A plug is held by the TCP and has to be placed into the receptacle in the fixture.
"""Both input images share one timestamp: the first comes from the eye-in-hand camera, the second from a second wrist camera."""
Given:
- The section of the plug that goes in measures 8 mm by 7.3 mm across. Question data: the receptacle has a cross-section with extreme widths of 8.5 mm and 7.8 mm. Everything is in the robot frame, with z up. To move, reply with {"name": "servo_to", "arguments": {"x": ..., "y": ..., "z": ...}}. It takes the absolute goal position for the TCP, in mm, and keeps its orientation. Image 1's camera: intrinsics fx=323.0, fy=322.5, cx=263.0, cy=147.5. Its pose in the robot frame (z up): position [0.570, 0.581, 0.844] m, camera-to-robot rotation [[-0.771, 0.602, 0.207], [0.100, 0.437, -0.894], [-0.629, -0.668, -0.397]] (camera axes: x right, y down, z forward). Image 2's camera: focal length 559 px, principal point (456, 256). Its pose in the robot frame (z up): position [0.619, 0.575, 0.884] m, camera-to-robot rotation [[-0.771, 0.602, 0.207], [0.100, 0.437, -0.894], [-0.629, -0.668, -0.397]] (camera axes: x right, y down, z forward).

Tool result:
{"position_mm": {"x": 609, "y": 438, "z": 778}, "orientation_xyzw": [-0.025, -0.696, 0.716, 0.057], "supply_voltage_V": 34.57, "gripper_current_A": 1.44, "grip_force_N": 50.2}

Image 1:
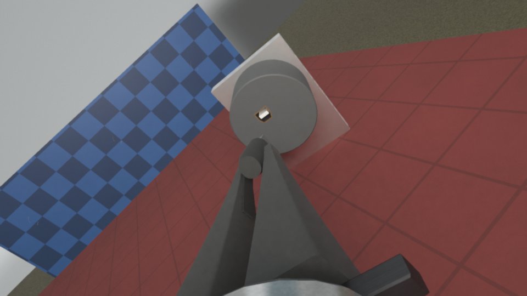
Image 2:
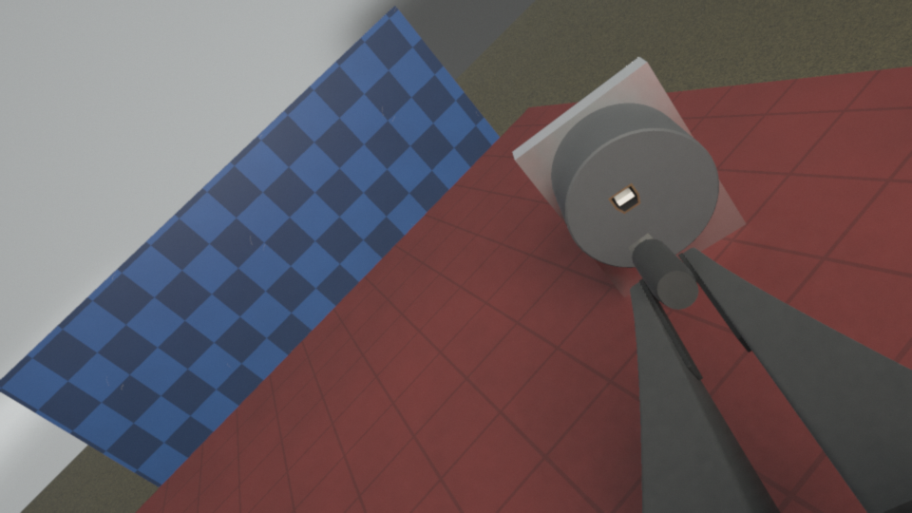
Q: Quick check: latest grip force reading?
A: 50.2 N

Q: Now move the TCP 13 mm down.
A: {"name": "servo_to", "arguments": {"x": 609, "y": 438, "z": 765}}
